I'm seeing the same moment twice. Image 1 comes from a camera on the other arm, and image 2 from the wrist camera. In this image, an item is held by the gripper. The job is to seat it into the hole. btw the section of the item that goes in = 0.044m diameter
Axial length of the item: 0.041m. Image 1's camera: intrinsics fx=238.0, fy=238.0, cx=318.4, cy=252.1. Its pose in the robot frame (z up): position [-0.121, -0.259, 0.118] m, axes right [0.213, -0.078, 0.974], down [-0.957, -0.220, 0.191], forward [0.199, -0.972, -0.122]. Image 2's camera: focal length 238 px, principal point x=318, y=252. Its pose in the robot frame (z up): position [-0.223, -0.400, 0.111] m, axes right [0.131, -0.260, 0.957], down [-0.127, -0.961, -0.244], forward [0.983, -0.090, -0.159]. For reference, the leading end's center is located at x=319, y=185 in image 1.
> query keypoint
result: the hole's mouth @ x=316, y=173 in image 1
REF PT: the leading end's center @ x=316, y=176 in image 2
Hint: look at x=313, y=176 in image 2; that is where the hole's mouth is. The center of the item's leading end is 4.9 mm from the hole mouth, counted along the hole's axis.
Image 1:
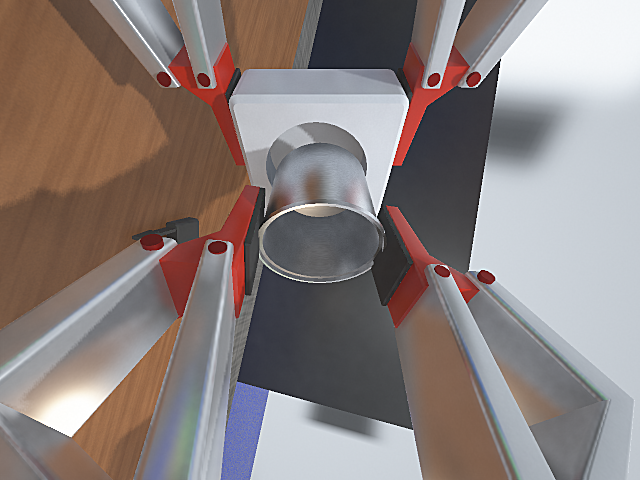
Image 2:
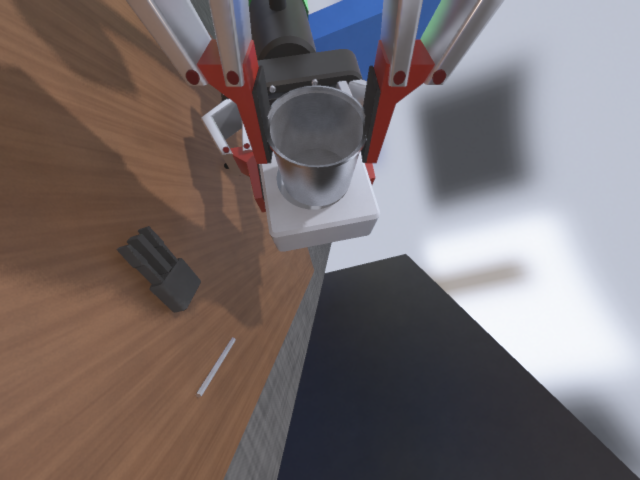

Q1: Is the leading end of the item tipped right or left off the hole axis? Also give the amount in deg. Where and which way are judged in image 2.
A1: 0°

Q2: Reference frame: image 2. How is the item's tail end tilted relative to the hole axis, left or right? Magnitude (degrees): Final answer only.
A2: 0°

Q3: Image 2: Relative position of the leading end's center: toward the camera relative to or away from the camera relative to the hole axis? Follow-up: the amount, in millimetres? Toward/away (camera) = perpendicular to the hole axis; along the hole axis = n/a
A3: Toward, 3.1 mm

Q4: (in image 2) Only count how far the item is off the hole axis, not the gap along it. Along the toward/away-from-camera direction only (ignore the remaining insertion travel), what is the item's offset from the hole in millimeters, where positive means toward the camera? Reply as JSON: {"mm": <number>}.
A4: {"mm": 3.1}
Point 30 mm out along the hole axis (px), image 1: x=316, y=217
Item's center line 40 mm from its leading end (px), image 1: x=320, y=250
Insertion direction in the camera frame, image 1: [0.00, -0.81, 0.59]
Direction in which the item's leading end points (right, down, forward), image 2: [0.00, 0.32, 0.95]
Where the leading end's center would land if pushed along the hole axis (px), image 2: x=317, y=180
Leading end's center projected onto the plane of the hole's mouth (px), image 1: x=319, y=179

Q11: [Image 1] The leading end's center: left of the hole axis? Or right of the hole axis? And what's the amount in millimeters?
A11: Right, 1.7 mm

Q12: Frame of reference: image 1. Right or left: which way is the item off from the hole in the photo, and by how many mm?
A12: Right, 1.7 mm

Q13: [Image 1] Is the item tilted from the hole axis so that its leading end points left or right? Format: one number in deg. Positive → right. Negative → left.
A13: 0
